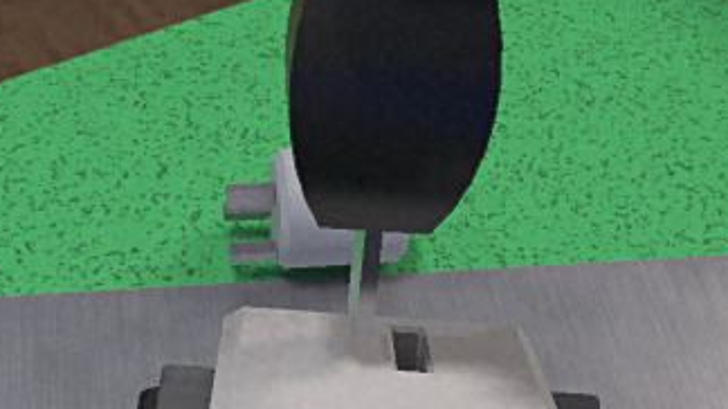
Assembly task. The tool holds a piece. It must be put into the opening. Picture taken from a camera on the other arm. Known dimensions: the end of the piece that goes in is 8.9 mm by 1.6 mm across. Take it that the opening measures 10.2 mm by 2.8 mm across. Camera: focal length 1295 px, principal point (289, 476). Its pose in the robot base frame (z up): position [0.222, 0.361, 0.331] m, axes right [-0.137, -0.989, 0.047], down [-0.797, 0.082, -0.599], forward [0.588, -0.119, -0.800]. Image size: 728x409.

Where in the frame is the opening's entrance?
(409, 348)
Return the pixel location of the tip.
(358, 324)
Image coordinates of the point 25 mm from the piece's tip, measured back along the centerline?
(387, 47)
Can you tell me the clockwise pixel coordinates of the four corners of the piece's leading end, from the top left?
(348, 307), (363, 308), (370, 343), (353, 342)
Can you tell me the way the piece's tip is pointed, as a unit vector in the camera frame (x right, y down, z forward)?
[-0.07, 0.87, 0.48]
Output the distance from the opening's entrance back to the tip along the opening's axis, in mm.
2.6 mm
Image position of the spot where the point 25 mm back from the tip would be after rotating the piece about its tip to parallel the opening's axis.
(387, 47)
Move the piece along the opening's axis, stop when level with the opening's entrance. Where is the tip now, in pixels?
(356, 350)
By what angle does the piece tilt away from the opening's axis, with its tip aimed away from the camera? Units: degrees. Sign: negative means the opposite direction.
0
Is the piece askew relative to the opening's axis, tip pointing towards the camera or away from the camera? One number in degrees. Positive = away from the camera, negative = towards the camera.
0
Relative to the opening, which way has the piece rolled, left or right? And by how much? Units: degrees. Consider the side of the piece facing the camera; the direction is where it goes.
right, 2 degrees
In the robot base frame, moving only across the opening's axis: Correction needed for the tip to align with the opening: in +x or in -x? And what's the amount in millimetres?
+x, 0.5 mm
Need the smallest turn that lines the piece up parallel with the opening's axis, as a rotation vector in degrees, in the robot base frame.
[0, 0, 0]
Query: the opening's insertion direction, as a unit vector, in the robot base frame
[-0.40, 0.09, -0.91]
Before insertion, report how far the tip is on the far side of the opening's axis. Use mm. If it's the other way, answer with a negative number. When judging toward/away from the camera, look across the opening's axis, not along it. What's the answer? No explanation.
-2.0
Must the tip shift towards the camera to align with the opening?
no
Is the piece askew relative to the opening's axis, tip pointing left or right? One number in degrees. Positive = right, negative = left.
0
